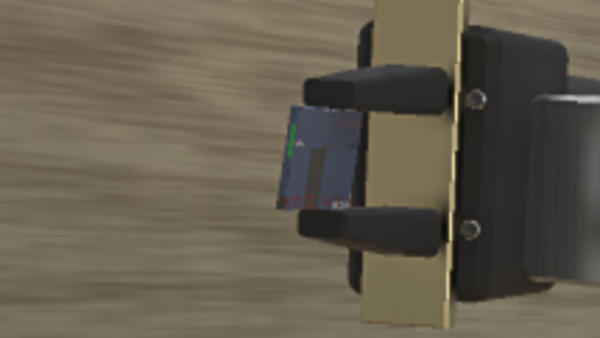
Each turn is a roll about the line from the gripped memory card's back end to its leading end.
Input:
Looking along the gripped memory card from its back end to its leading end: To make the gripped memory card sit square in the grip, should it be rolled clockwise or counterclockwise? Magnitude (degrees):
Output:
clockwise, 6 deg
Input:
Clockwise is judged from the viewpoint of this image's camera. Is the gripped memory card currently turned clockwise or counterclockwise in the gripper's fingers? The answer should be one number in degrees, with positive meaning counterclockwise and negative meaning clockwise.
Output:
-6
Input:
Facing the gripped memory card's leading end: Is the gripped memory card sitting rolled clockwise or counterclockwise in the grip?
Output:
clockwise
